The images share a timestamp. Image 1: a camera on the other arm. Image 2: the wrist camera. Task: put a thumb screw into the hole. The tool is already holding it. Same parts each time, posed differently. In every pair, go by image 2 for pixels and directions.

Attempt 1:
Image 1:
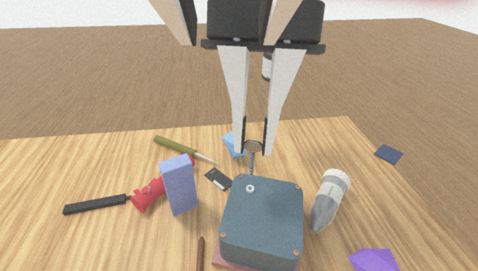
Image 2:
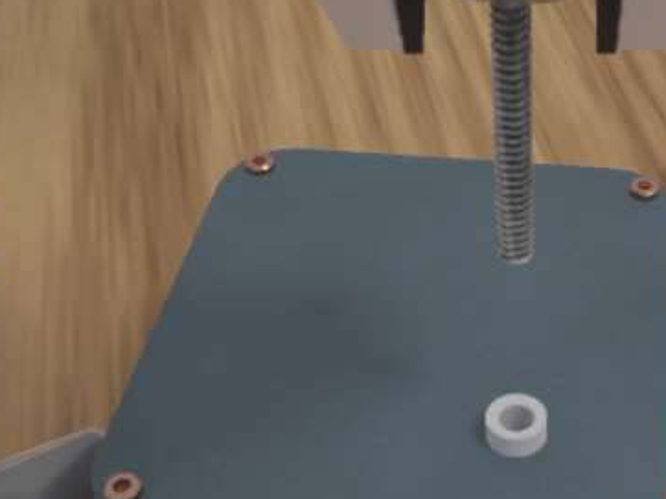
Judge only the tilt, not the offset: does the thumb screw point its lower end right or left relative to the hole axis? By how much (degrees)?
0°
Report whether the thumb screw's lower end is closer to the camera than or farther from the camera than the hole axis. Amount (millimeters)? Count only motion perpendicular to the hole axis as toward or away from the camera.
Farther, 3.4 mm
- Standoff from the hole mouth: 22.9 mm

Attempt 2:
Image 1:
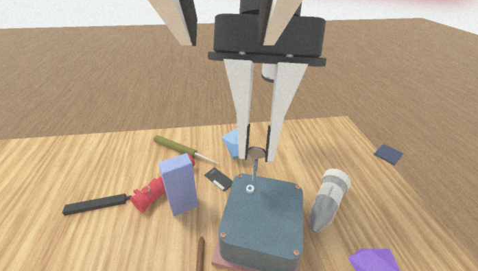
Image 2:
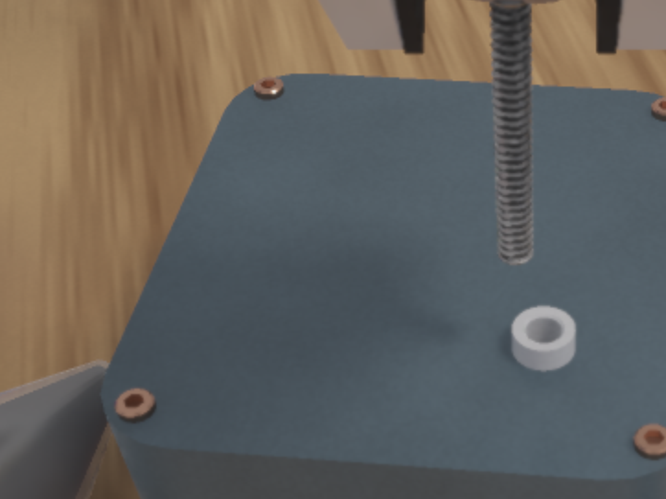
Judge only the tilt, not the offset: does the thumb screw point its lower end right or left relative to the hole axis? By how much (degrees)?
0°
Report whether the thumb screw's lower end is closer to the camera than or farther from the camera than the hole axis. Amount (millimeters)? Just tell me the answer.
Closer, 0.8 mm
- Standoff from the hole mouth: 12.0 mm

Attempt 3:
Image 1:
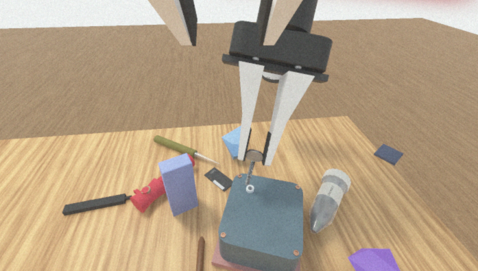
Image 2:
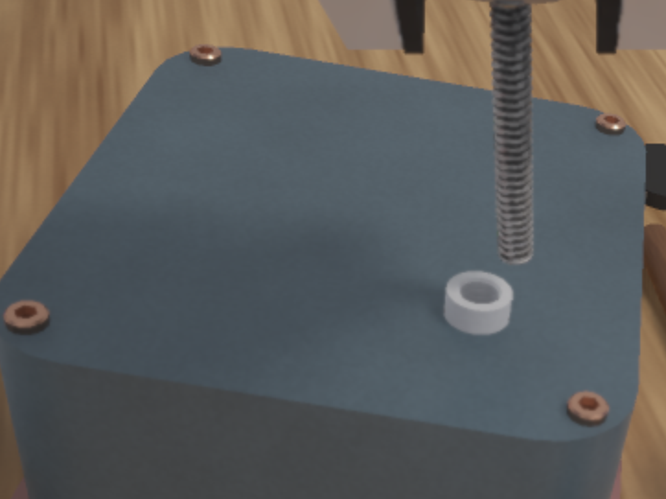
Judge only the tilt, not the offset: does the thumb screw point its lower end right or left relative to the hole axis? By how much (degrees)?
Right, 8°
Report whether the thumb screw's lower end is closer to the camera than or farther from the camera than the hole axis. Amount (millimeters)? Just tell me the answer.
Farther, 0.3 mm
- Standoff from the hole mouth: 5.3 mm
